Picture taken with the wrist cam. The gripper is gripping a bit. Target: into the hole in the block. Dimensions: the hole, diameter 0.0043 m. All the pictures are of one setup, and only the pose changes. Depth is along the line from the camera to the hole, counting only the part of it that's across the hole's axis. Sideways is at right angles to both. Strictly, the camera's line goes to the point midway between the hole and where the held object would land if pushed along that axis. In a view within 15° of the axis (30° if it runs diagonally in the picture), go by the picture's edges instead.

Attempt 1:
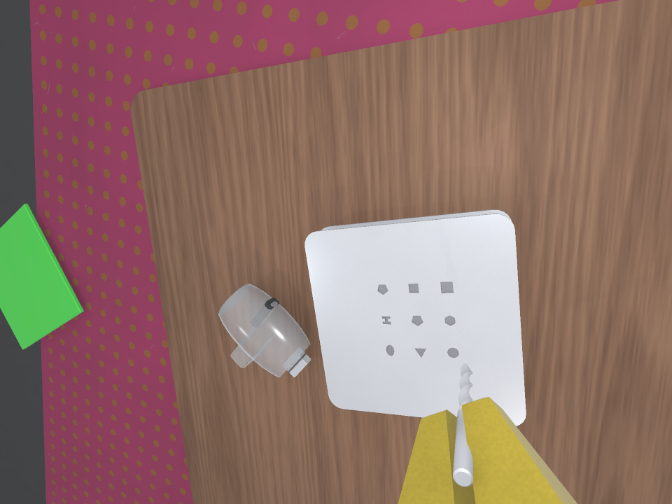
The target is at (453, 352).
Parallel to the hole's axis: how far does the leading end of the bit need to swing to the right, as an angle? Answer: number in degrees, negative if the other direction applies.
1
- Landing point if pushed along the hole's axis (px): (469, 341)
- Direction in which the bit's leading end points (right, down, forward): [0.35, -0.09, 0.93]
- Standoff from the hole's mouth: 20.6 mm

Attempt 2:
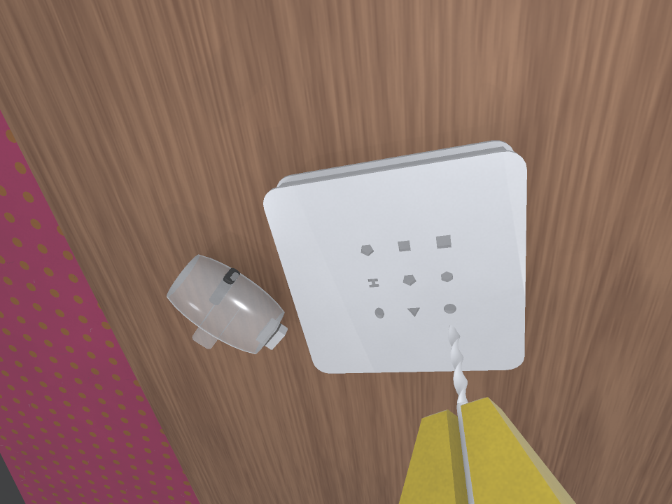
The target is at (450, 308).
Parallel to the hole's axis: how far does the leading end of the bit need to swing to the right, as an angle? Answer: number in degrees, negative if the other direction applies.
0
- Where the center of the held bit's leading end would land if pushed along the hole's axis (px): (450, 308)
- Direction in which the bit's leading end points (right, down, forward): [0.18, -0.47, 0.86]
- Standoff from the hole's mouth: 11.2 mm

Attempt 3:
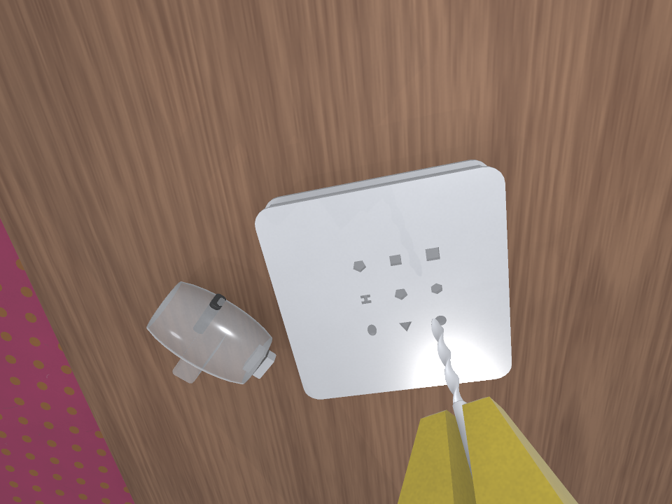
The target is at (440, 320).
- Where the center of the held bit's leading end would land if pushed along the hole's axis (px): (428, 303)
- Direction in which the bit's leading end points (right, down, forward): [0.02, -0.54, 0.84]
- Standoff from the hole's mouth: 12.3 mm

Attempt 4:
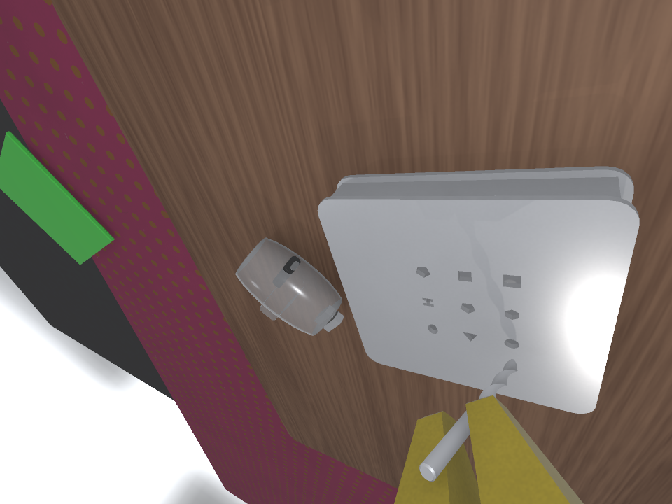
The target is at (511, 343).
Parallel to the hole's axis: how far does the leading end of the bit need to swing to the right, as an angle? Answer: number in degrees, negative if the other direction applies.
-13
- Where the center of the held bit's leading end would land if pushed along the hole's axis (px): (516, 351)
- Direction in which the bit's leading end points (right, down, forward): [0.67, -0.18, 0.72]
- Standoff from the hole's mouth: 5.2 mm

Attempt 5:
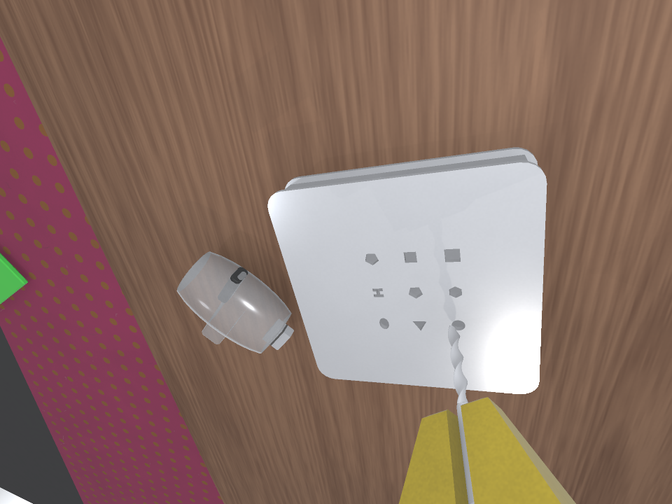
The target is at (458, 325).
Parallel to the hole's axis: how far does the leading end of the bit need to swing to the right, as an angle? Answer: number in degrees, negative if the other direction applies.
7
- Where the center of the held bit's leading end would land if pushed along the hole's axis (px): (453, 324)
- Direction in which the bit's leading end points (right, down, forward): [0.18, -0.47, 0.86]
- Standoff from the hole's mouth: 2.6 mm

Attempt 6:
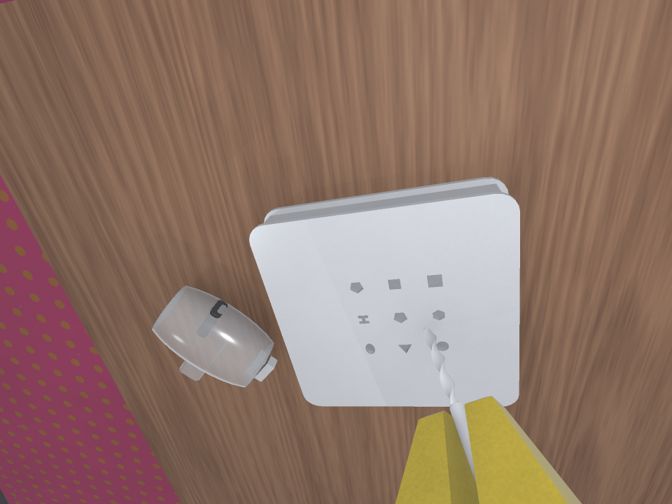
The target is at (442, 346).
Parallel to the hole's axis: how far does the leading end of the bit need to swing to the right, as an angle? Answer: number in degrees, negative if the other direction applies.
12
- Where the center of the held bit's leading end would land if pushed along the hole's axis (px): (427, 326)
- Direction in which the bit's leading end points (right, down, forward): [-0.02, -0.46, 0.89]
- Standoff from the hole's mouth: 1.9 mm
